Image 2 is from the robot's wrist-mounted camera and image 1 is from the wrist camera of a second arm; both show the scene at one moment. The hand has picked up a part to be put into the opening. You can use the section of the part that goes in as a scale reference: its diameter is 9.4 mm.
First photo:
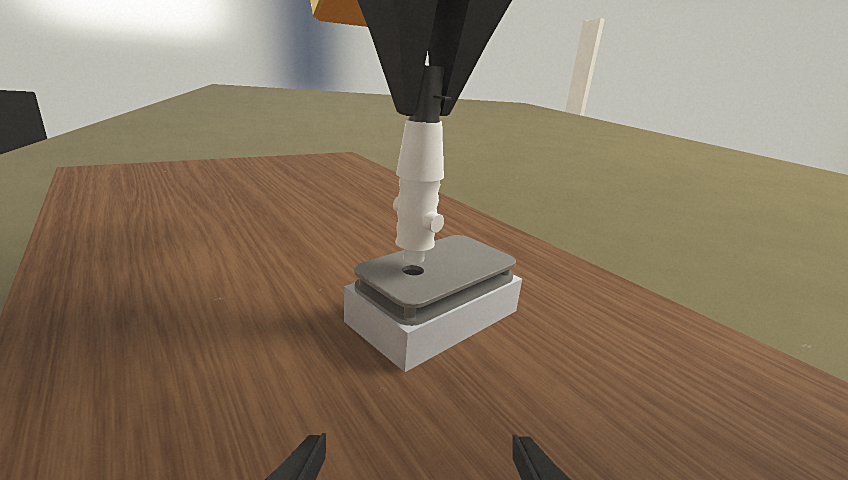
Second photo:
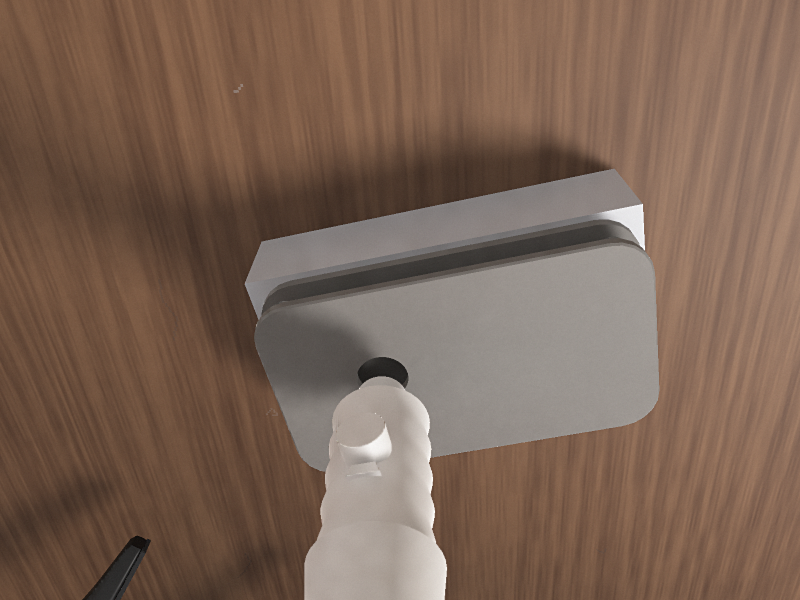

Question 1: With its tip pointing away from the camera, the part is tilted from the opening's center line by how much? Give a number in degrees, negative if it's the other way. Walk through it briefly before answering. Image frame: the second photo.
Tip at [382, 395]
30 mm back along its center line: [377, 519]
If it were straight, that would be at [377, 519]
The difference has a component of 0.0 px nearer to the camera
At about 4.59 px/mm, that's 0.0 / 4.59 = 0.0 mm
Its rear end leans asin(0.0 / 30) = 0° that way
=> 0
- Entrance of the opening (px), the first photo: [413, 270]
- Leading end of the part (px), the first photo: [413, 259]
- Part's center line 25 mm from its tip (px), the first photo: [417, 207]
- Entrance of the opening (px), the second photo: [382, 378]
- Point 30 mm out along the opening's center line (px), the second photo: [378, 492]
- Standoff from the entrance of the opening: 5.3 mm
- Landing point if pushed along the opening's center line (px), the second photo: [382, 378]
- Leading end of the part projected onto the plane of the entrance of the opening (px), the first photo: [413, 270]
